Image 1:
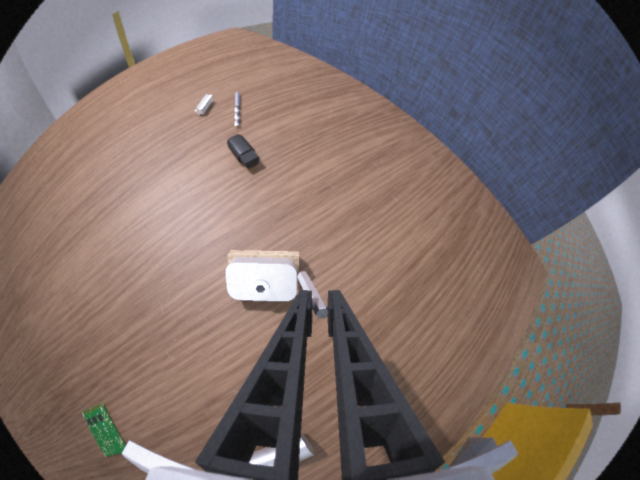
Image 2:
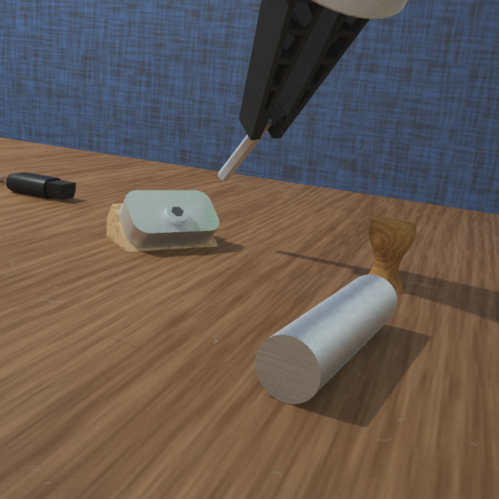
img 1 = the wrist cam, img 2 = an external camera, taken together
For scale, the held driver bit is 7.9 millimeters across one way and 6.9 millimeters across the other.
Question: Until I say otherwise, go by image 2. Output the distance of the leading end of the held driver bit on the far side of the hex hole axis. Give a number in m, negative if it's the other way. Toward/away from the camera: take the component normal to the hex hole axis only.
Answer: 0.0342
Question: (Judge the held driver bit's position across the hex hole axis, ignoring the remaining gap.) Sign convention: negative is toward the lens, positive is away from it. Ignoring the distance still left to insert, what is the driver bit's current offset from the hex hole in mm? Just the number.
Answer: 34.2
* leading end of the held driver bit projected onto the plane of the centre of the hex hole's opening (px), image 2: (215, 189)
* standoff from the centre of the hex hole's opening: 0.0116 m
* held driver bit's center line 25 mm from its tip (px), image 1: (311, 291)
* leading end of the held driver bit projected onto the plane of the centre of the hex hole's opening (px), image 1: (302, 269)
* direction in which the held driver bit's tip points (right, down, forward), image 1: [-0.27, -0.24, 0.93]
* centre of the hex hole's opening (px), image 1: (260, 289)
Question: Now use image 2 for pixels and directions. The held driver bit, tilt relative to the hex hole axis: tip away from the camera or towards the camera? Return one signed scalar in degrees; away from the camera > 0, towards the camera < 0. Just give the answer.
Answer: -6.5
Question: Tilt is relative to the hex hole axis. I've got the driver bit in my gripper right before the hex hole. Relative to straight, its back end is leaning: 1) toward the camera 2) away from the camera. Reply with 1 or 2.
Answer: 2
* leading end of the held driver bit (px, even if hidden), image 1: (302, 275)
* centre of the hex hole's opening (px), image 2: (177, 211)
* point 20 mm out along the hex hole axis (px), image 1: (256, 301)
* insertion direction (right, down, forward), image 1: [-0.11, -0.25, 0.96]
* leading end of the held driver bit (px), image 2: (222, 177)
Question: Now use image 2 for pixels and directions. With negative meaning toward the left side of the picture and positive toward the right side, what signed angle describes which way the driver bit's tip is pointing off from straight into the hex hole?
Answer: -6.9°
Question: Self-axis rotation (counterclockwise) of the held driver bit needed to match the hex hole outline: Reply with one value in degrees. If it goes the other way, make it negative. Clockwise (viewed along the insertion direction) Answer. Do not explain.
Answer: -2.7
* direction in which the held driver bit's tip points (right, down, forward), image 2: [-0.54, 0.59, 0.60]
